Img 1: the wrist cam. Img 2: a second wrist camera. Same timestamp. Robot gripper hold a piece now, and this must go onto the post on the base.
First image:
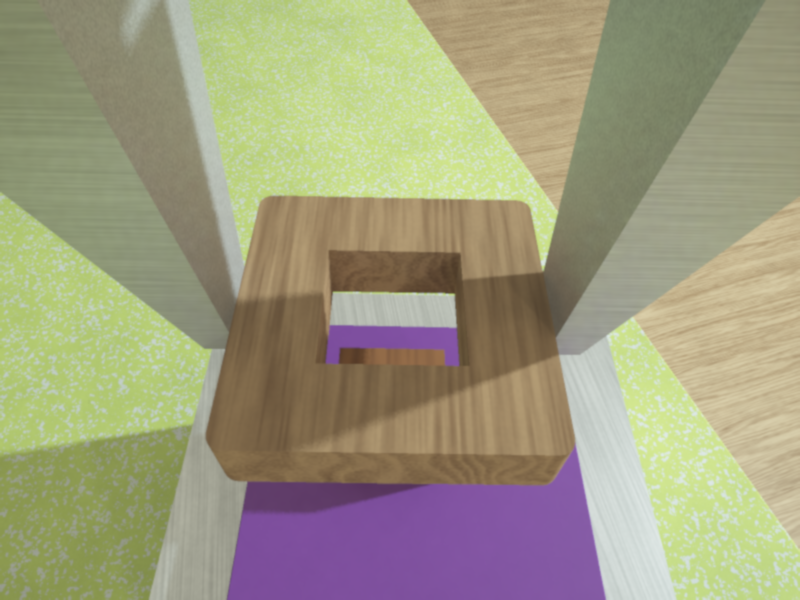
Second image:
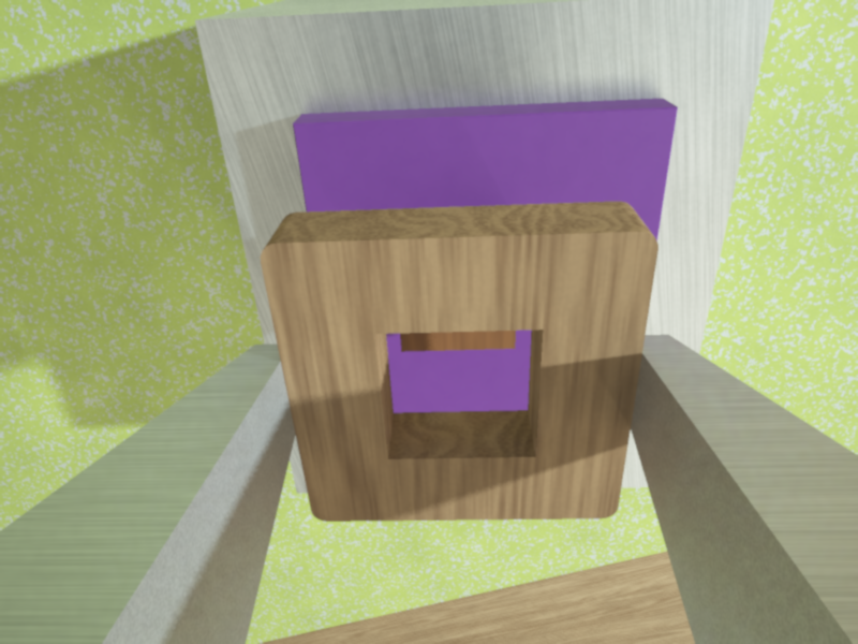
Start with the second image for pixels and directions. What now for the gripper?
It's lined up and straight, so slide it straight on.
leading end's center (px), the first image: [392, 343]
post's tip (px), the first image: [391, 395]
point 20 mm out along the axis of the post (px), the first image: [392, 347]
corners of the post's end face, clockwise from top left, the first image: [339, 347], [444, 349], [449, 448], [331, 446]
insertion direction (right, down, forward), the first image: [-0.03, 0.62, 0.79]
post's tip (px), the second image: [456, 300]
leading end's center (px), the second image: [458, 355]
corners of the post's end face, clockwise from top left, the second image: [392, 246], [518, 242], [515, 348], [401, 351]
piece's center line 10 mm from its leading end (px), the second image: [459, 387]
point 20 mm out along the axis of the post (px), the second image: [458, 350]
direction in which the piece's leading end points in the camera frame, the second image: [0.03, -0.51, 0.86]
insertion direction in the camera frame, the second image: [0.02, -0.51, 0.86]
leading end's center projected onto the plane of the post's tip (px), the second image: [456, 300]
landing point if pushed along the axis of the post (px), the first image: [391, 395]
